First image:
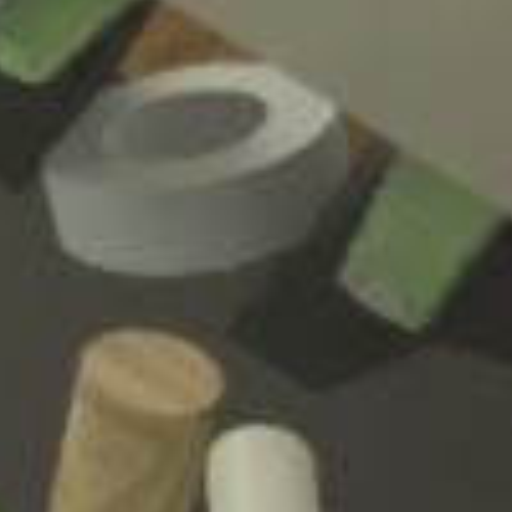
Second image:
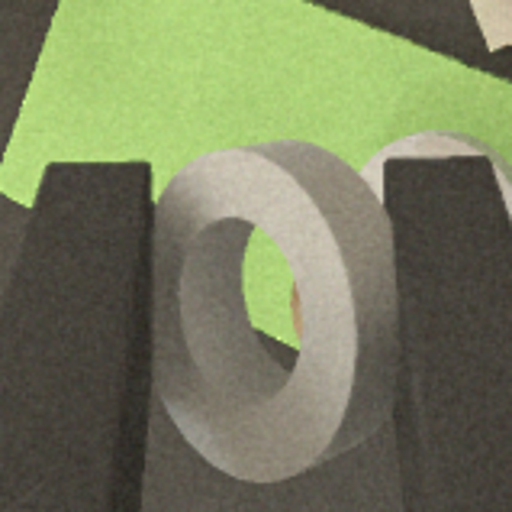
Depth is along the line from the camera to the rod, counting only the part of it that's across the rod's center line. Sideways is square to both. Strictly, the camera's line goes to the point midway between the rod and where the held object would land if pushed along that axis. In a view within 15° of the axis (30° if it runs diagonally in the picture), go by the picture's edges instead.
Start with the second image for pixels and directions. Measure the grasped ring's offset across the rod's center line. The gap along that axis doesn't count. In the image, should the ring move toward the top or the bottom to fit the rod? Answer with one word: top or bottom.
bottom

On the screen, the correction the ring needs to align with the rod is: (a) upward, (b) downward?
(b) downward

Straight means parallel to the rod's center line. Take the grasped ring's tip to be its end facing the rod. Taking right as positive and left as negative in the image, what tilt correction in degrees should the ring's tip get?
-22°
